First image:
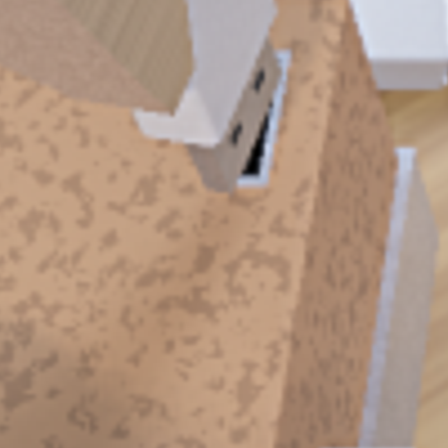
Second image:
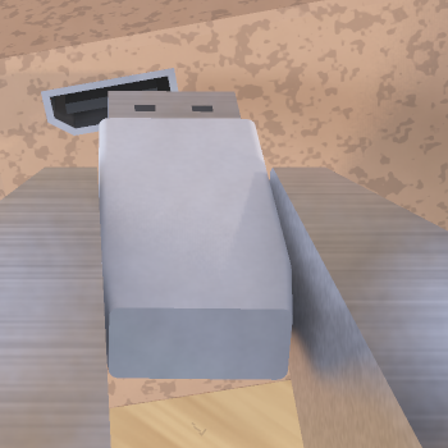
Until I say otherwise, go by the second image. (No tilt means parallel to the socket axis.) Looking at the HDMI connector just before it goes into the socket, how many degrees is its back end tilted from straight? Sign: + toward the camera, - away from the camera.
-1.7°

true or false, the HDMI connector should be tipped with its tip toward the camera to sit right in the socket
false

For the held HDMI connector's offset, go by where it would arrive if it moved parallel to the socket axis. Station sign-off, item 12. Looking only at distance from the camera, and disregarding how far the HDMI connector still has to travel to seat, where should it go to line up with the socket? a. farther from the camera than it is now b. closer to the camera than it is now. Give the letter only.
a

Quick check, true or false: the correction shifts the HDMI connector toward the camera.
False

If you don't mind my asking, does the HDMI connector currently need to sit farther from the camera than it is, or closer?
farther

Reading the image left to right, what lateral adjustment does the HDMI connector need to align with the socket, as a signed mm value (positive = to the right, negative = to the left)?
-6.7 mm

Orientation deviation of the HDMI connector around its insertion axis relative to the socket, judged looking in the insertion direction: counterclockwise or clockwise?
clockwise

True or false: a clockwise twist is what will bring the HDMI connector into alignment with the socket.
False
